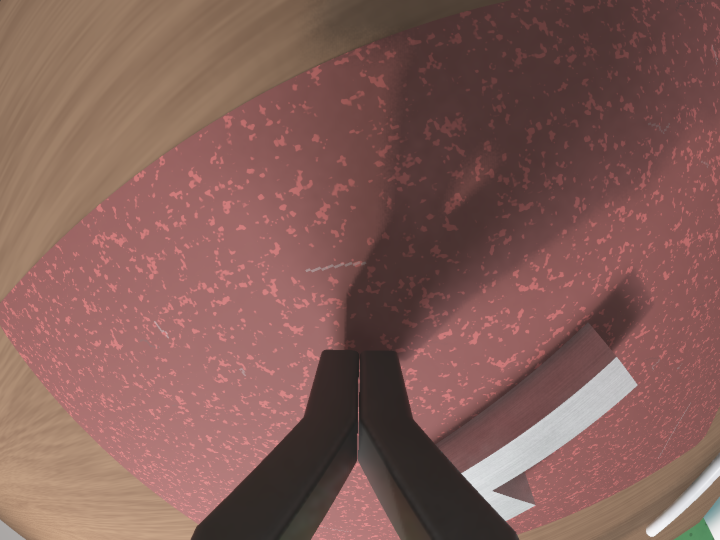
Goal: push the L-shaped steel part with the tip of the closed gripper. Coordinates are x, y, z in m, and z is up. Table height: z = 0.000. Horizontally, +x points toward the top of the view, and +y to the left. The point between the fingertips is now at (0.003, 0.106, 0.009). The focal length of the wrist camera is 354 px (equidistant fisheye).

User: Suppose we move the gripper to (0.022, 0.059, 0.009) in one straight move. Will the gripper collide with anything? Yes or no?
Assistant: No

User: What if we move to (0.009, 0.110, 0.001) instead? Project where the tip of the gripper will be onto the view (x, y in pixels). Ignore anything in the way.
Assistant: (343, 339)

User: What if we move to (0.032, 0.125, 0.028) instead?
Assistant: (248, 328)
